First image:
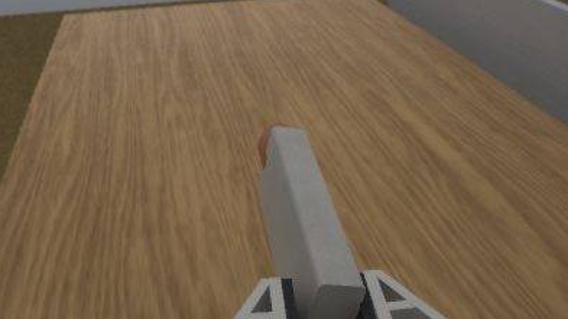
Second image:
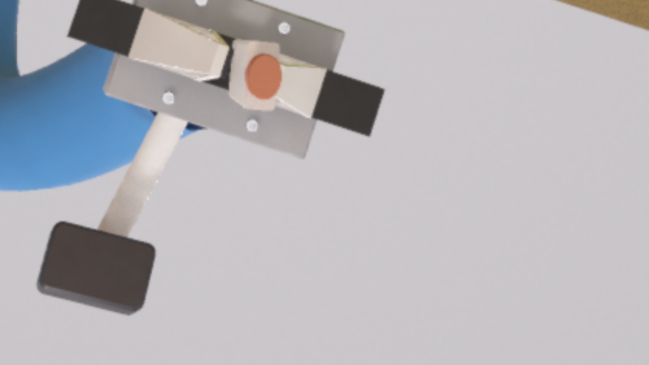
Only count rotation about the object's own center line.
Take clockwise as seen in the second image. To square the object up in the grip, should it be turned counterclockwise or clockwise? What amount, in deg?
Clockwise, 14 deg

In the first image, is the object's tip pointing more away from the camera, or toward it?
Away

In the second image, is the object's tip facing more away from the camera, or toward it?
Toward

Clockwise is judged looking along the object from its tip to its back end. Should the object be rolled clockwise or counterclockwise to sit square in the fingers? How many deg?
Clockwise, 14 deg

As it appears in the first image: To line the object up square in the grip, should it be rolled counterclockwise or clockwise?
Counterclockwise

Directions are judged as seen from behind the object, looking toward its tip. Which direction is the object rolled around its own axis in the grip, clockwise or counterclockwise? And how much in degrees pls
Clockwise, 14 deg
